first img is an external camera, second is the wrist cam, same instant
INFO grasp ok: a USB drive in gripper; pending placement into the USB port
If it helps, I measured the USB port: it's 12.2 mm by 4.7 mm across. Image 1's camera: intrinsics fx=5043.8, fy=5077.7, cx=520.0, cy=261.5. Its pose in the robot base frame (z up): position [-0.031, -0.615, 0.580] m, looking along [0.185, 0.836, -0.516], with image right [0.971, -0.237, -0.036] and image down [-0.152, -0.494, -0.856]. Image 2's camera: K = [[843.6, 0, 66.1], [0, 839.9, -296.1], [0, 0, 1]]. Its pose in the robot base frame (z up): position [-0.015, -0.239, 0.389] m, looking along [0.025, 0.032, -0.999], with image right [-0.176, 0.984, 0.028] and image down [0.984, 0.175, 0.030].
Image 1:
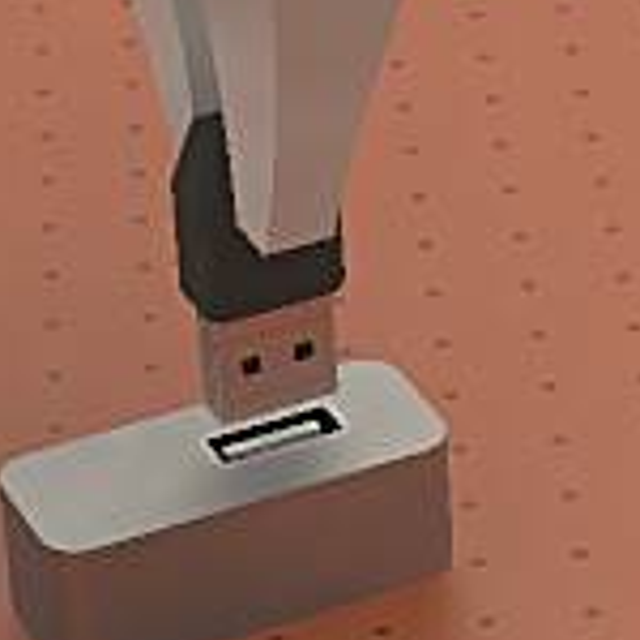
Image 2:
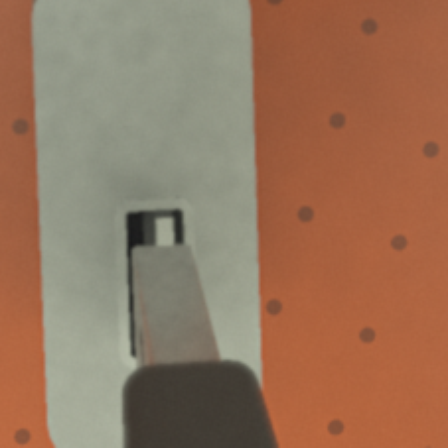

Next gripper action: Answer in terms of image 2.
It's lined up and straight, so push it straight in.
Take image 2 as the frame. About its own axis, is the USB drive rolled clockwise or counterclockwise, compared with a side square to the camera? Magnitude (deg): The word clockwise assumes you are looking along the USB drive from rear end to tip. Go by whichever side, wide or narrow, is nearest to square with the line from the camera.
clockwise, 8.6 degrees
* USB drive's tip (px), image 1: [271, 399]
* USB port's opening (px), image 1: [274, 435]
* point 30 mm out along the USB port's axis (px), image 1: [254, 156]
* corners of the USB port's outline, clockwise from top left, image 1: [205, 440], [323, 405], [344, 429], [224, 464]
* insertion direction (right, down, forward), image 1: [0.04, 0.86, 0.52]
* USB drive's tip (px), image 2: [163, 320]
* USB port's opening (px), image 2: [156, 283]
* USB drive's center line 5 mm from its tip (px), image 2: [174, 374]
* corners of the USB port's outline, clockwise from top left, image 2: [125, 211], [183, 207], [188, 354], [130, 358]
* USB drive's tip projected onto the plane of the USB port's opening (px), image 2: [156, 282]
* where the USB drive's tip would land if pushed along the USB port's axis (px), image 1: [274, 435]
